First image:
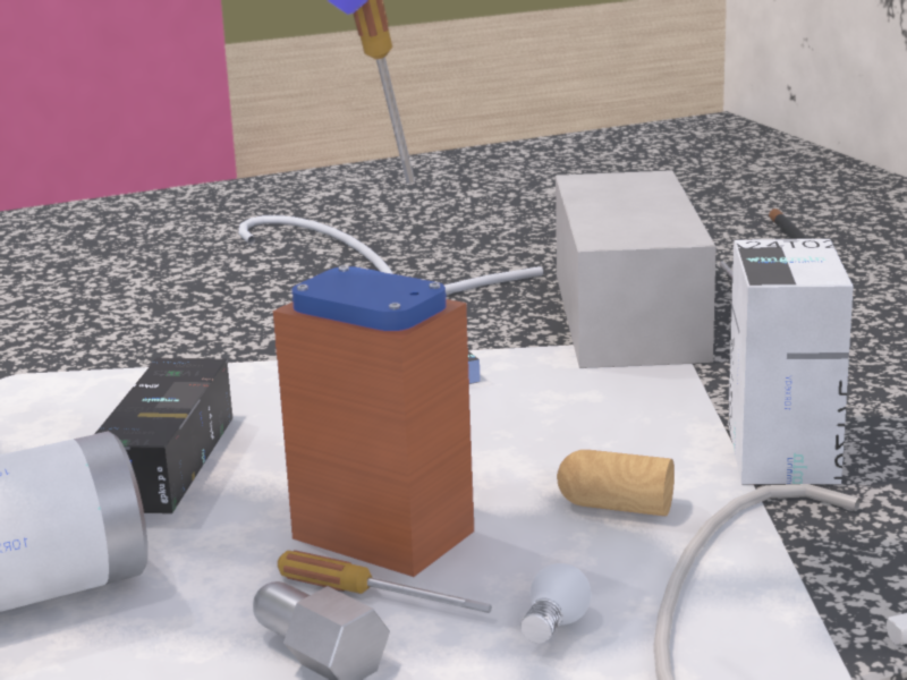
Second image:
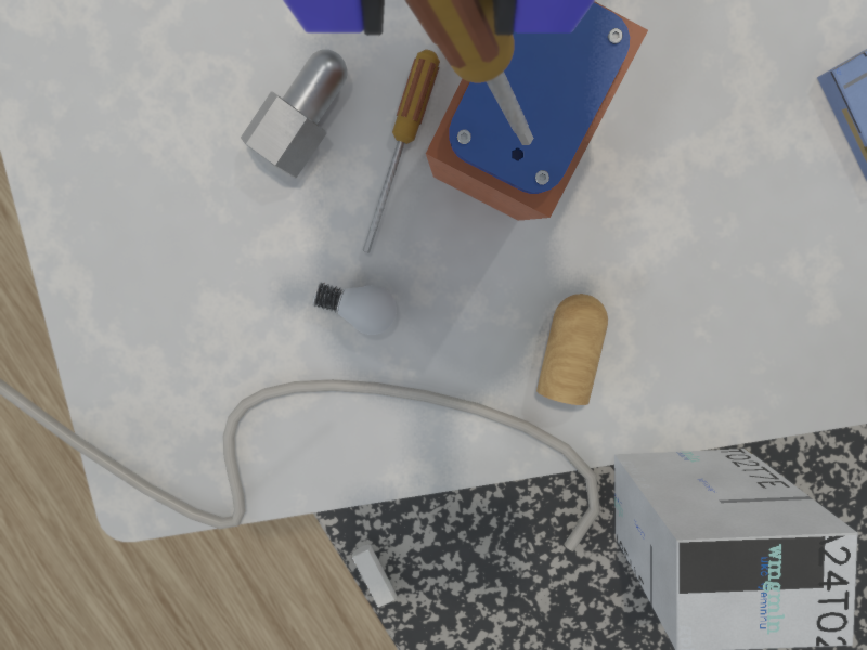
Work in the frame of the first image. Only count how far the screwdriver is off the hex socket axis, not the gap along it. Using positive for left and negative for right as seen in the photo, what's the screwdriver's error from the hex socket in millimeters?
-0.7 mm
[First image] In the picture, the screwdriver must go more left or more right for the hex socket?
More left
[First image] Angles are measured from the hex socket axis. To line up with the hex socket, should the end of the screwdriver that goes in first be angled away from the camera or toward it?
toward
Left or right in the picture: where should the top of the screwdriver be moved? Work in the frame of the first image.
Right
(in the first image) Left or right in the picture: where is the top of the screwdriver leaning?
Left
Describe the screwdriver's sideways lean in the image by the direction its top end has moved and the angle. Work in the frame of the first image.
Left, 9.7°
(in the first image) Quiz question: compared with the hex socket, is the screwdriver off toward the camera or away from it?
Toward it
